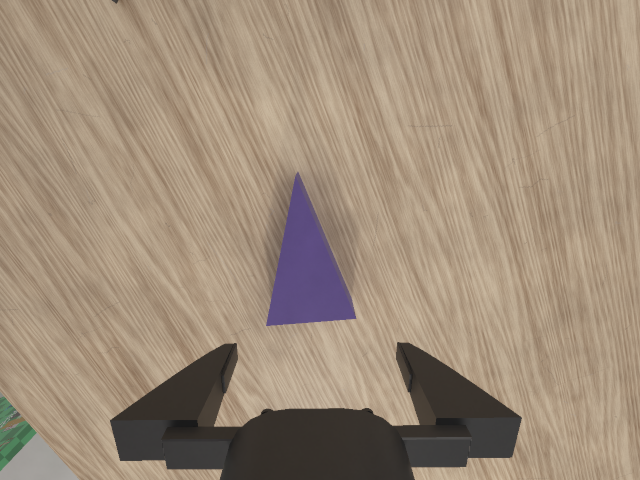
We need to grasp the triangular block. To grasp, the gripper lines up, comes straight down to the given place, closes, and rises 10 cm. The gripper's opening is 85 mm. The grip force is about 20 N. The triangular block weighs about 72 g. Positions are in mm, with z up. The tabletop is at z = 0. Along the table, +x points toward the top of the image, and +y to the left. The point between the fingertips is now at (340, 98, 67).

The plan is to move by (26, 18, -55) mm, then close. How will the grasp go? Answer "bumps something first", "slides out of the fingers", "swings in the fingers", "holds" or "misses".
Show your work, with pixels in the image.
Open fingertips: (227, 266) and (353, 265)
Their height above the table: 13 mm
Way in: clear.
The fingers overlap it by 15 mm from their tips.
Width at the pads: 41 mm
Once gripped, the pads press on it about 15° from head-on.
Weight: about 72 g
Center of mass: (306, 269), 2 mm horizontally from the middle of where it's gripped
The pads can hold that.
Answer: holds

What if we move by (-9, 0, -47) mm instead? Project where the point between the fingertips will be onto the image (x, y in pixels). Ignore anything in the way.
(317, 317)

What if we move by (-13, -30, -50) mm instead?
(360, 320)

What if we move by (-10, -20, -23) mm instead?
(349, 340)
